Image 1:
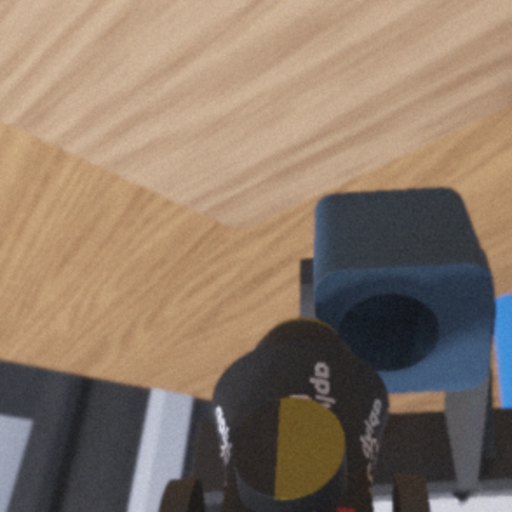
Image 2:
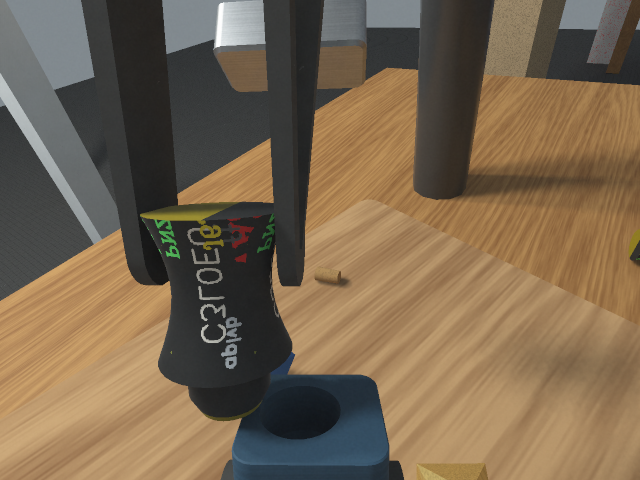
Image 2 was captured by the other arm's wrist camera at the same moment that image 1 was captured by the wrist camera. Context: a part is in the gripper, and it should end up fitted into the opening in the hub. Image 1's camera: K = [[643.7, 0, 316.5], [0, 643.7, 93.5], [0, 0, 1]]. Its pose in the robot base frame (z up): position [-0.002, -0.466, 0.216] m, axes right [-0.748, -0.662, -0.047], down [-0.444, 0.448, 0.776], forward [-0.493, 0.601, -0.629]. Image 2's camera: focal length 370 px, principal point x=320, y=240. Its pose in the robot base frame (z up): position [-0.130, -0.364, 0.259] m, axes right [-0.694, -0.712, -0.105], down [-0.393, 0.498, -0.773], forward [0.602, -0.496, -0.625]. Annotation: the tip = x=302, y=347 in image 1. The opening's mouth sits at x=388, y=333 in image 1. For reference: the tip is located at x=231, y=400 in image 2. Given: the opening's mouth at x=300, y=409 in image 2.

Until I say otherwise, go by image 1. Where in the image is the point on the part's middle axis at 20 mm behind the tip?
x=299, y=446
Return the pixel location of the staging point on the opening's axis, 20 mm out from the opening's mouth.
x=401, y=428
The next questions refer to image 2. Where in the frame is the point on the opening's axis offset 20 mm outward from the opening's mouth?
x=297, y=330
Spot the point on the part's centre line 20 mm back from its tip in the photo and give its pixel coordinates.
x=225, y=321
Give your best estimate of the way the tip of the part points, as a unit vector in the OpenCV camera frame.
[0.02, 0.98, 0.21]
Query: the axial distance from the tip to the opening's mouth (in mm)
2.3 mm
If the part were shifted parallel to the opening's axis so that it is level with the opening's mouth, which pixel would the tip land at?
x=232, y=409
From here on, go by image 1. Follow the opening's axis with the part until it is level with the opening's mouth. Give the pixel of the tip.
x=302, y=337
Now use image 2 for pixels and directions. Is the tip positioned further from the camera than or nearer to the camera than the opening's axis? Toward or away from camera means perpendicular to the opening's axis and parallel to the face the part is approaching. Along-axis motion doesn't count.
Further
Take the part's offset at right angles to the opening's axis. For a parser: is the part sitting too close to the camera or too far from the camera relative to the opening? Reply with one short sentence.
It is too far from the camera.
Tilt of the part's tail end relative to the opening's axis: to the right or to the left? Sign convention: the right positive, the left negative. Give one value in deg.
0
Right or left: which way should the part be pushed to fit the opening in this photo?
It should be pushed to the right.
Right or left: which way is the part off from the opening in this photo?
It's off to the left.
